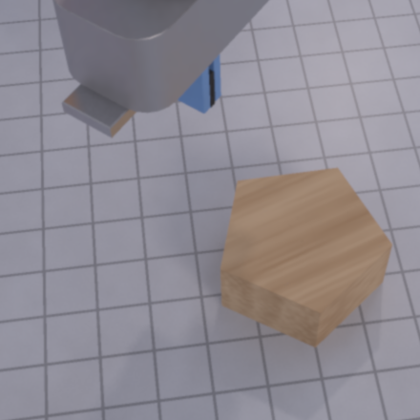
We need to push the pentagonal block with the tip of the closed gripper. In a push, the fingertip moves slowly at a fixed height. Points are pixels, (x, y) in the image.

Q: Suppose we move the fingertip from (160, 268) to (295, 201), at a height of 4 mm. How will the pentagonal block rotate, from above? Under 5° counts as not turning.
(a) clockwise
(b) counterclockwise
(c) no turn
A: a
